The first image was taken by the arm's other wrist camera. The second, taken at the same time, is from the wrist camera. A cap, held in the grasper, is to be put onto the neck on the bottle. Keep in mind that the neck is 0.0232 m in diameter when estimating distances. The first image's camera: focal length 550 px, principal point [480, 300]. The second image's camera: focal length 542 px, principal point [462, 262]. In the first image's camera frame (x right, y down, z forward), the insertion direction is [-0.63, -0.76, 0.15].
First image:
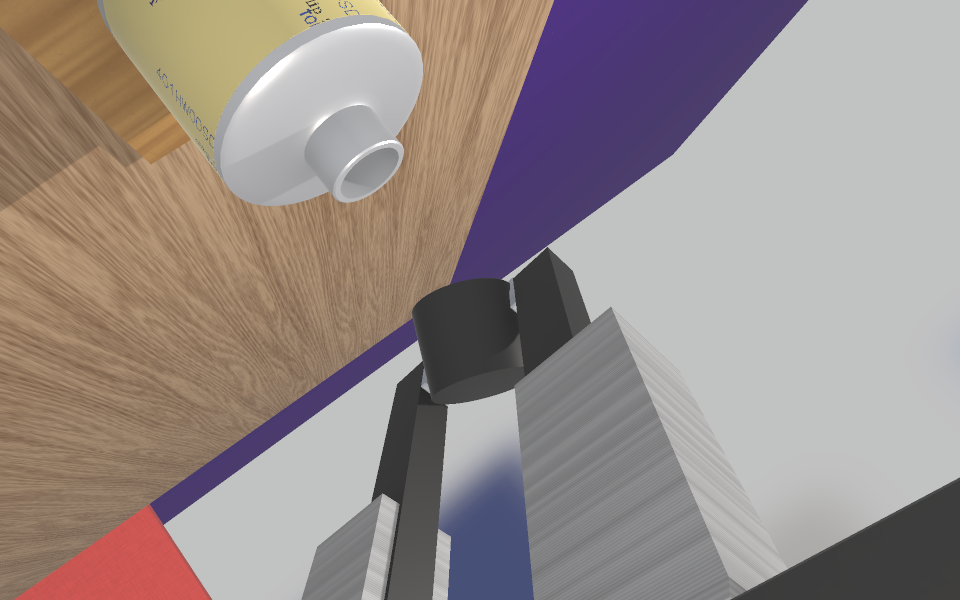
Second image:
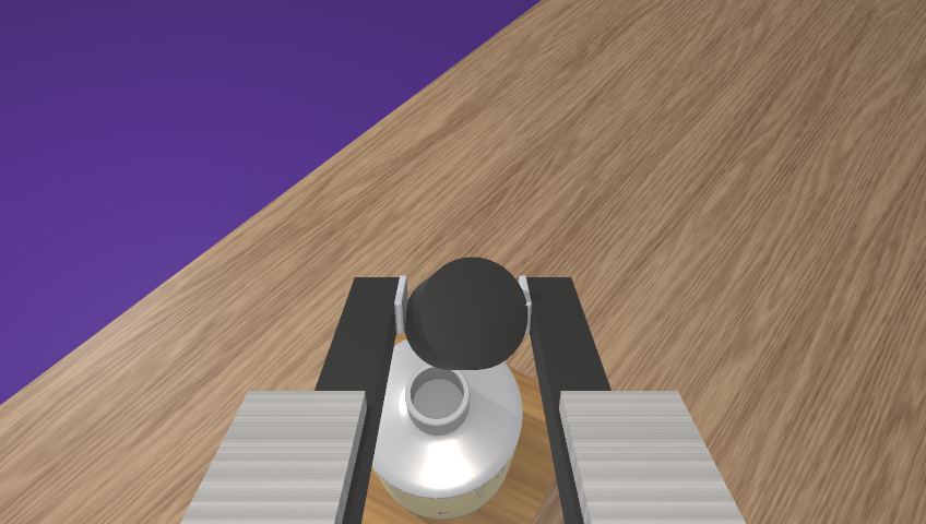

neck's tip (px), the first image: [370, 173]
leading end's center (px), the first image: [462, 301]
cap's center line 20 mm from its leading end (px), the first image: [481, 370]
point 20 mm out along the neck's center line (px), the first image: [415, 228]
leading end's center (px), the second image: [451, 320]
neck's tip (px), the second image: [437, 392]
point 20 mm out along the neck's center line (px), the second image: [434, 371]
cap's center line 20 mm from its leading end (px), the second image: [470, 314]
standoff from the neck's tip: 42 mm
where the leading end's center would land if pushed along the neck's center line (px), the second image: [453, 372]
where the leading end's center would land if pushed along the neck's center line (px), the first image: [372, 190]

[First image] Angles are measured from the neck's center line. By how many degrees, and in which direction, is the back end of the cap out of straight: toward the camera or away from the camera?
14°, toward the camera

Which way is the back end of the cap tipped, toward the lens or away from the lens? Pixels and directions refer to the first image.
Toward the lens

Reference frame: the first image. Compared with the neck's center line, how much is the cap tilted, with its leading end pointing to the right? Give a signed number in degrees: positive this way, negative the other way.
22

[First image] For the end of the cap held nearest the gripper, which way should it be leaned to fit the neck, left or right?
right

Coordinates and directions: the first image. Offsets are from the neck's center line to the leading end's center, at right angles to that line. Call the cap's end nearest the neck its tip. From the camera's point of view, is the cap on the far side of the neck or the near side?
The far side

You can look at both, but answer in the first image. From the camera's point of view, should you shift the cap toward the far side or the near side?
The near side

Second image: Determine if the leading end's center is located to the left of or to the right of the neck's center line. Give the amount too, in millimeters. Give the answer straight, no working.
right, 6 mm

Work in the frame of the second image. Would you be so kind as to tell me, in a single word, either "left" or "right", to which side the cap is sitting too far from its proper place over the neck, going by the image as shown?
right
